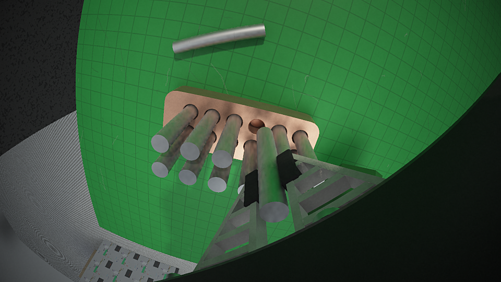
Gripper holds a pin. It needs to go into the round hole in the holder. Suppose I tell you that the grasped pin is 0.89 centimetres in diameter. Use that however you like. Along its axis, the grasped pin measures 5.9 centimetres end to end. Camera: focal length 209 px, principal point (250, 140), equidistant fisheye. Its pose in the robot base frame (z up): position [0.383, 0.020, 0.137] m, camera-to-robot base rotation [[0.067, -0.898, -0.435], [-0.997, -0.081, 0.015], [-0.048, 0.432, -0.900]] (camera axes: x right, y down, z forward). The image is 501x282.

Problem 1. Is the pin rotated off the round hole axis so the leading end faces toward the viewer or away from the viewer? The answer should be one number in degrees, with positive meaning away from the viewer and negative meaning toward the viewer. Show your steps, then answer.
If it were straight, the pin would be seen about 24° from end-on
It's seen about 23° from end-on
Its back end leans 24 - 23 = 1° toward the viewer, so its leading end points away from the viewer
=> +1

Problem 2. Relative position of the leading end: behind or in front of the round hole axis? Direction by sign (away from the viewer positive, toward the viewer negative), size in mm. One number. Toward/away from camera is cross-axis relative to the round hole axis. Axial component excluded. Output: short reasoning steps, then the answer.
Leading end at (264, 134), round hole at (256, 127)
Gap along the axis ≈ 17.5 mm
Pushed straight in, it lands at (264, 123)
Its miss has a component of 4.1 px toward the viewer
Scale that way ≈ 1.5 px/mm
Offset = 4.1 / 1.5 = 2.7 mm
=> -2.7

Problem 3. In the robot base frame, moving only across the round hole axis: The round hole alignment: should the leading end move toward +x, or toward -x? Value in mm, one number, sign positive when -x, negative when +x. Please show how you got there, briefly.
Move to the right ≈ -4.6 mm, along [0.07, -1.00, 0.00]
Move away from the viewer ≈ 2.7 mm, along [-1.00, -0.07, 0.00]
x: -4.6 × 0.07 + 2.7 × -1.0 = -3.0 mm
=> +3.0

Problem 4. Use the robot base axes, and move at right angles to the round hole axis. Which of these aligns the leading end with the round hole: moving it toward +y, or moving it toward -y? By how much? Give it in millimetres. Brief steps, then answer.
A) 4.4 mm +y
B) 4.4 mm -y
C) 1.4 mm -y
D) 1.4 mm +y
Move to the right ≈ -4.6 mm, along [0.07, -1.00, 0.00]
Move away from the viewer ≈ 2.7 mm, along [-1.00, -0.07, 0.00]
y: -4.6 × -1.0 + 2.7 × -0.07 = 4.4 mm
=> A

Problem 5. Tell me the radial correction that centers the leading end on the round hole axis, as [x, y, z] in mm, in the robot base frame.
[-3.1, 4.4, 0.0]

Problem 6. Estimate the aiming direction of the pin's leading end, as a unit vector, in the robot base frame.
[-0.01, 0.04, -1.00]

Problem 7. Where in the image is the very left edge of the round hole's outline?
(248, 127)

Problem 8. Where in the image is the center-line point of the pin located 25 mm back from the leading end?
(267, 157)

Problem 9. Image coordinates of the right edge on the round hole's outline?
(264, 127)

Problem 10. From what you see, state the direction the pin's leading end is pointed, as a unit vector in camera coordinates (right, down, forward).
[0.01, -0.42, 0.91]

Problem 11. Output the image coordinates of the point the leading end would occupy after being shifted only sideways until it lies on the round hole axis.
(256, 139)

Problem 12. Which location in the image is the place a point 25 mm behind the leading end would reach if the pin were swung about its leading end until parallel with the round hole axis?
(265, 158)
